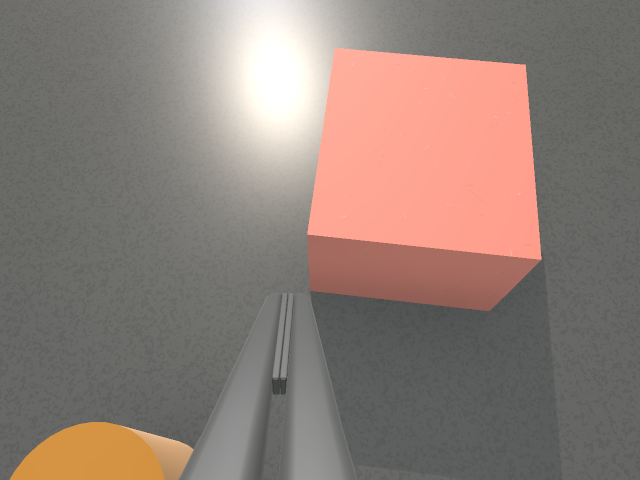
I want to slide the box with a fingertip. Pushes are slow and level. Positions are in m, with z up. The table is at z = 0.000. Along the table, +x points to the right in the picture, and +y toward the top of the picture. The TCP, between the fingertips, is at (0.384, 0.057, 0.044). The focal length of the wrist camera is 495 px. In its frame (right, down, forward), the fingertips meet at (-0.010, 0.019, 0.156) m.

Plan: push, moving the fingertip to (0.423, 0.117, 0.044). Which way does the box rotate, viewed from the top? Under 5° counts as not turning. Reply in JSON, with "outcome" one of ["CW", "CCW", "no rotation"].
{"outcome": "CW"}

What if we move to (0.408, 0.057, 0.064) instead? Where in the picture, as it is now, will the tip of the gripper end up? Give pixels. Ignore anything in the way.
(368, 276)

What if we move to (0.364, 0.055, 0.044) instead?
(224, 305)
